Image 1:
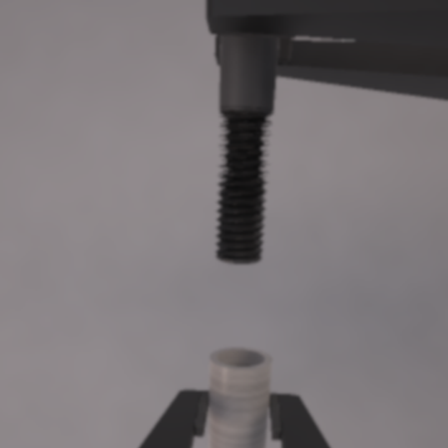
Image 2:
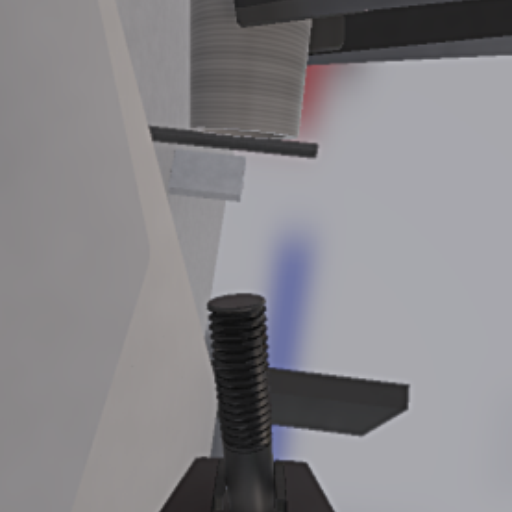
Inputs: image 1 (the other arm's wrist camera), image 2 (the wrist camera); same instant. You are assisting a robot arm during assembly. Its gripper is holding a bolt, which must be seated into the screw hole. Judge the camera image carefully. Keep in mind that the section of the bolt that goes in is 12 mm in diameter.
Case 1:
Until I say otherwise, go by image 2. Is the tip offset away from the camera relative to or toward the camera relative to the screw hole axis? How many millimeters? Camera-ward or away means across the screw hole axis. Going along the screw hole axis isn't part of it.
away, 1.6 mm
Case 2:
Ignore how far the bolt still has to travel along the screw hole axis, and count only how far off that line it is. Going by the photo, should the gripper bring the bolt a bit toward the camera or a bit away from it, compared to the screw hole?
A bit toward the camera, 1.6 mm.
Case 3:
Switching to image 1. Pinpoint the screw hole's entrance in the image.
[241, 357]
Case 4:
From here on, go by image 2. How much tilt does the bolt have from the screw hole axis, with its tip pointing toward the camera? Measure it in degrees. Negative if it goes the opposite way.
-1.3
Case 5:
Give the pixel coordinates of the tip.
[236, 300]
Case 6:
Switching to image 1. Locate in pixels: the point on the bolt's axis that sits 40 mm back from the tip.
[248, 59]
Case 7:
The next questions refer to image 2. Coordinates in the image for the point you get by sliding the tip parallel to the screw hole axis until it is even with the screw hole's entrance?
[245, 134]
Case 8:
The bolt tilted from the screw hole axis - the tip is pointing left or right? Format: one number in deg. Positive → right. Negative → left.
-8.0
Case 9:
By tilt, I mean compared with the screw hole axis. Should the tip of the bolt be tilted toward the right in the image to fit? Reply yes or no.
yes
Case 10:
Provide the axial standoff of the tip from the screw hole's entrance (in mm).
26.5 mm
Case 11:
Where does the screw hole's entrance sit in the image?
[244, 133]
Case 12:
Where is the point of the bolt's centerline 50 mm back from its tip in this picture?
[251, 501]
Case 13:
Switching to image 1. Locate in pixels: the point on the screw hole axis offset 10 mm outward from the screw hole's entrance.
[242, 322]
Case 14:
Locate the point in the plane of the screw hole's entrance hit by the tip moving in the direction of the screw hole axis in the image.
[235, 357]
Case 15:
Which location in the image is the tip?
[238, 258]
